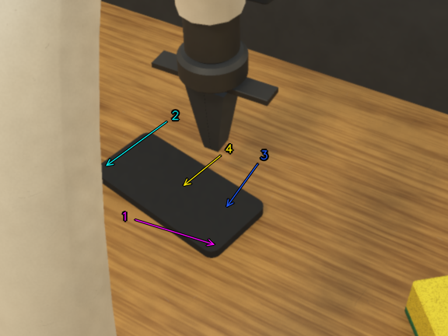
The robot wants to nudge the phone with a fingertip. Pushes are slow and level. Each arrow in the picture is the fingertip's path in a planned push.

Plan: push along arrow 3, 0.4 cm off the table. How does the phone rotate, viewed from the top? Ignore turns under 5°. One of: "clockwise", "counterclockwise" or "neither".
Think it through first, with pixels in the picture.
The push goes from (257, 163) to (227, 206).
In the picture, it goes mostly down.
The center of mass is at (177, 190).
The push's line passes right of the center of mass.
Pushing down, right of the center of mass, turns it clockwise.
Answer: clockwise
